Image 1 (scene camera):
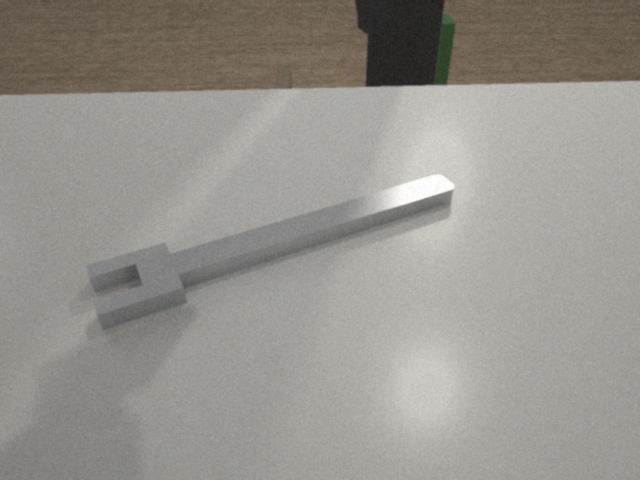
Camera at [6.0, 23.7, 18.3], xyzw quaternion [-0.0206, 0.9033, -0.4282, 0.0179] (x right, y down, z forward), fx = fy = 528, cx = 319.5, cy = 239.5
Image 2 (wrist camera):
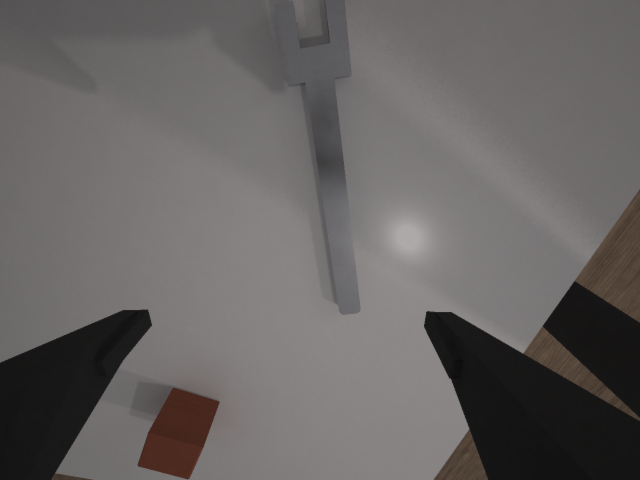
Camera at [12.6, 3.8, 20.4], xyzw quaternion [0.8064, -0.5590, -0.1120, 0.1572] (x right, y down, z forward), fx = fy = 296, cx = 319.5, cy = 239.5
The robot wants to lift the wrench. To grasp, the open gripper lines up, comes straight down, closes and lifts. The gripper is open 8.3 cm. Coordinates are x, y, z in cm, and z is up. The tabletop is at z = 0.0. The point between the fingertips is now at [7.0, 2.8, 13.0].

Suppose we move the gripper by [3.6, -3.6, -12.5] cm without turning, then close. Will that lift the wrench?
Yes.
